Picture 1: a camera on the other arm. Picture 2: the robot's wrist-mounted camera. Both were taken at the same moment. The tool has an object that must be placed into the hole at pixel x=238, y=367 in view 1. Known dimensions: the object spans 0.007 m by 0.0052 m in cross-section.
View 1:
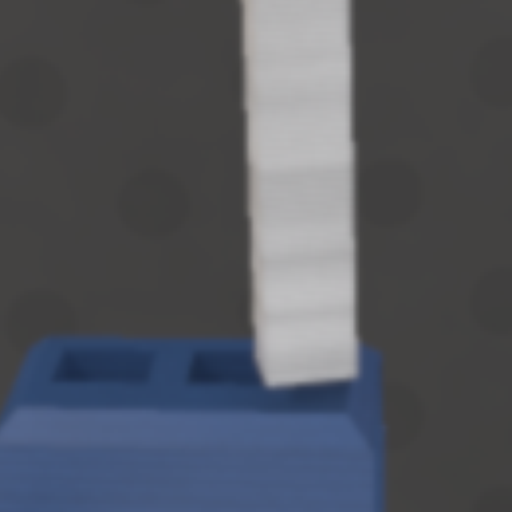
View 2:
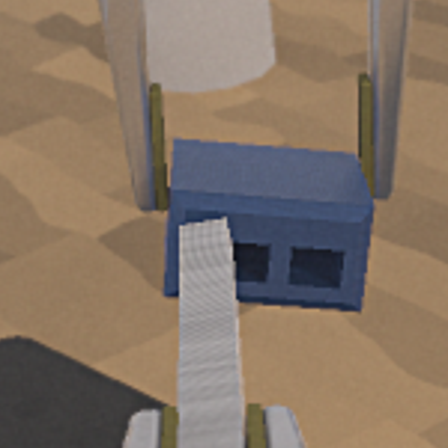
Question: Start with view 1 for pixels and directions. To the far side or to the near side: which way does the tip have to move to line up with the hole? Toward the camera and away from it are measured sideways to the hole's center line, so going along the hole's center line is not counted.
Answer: far side
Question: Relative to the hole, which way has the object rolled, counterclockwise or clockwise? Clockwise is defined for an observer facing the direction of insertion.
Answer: counterclockwise
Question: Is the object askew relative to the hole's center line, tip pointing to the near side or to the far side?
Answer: near side
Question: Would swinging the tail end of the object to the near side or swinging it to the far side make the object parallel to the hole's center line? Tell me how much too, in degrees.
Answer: 2° to the near side
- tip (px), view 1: (305, 368)
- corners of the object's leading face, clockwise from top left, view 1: (256, 359), (342, 350), (356, 378), (267, 386)
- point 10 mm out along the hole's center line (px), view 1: (233, 255)
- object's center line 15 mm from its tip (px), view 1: (300, 189)
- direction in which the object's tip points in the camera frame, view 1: [0.05, 0.95, 0.31]
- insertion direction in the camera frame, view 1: [0.05, 0.94, 0.33]
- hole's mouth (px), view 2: (242, 262)
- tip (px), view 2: (206, 237)
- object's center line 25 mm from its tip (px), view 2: (208, 308)
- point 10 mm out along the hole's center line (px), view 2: (245, 287)
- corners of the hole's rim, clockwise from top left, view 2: (218, 240), (271, 245), (267, 283), (214, 279)
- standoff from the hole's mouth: 2.1 mm
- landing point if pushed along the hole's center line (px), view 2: (206, 233)
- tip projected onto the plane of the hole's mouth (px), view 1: (306, 392)
